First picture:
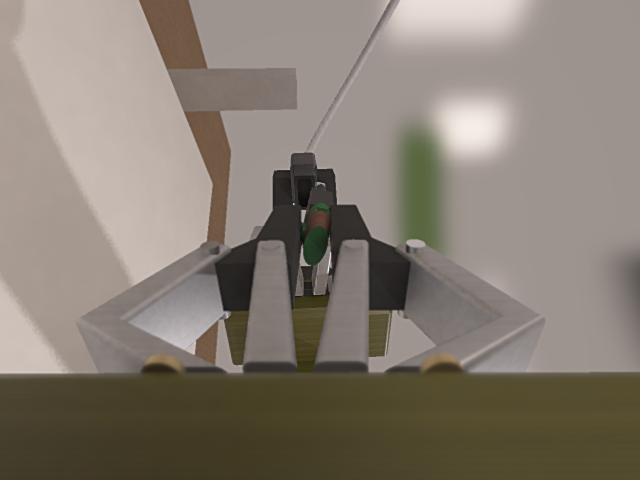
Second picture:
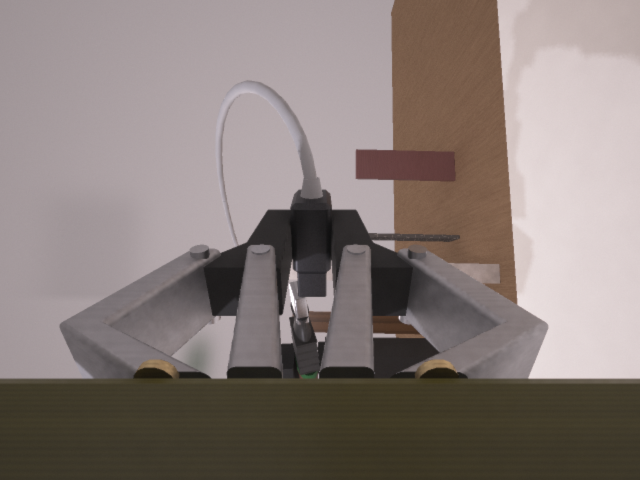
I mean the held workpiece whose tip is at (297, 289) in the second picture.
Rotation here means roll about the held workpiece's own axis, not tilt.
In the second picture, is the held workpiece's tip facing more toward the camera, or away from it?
toward
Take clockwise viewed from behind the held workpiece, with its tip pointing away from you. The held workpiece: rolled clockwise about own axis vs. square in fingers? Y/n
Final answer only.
yes
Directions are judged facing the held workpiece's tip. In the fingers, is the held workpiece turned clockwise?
no
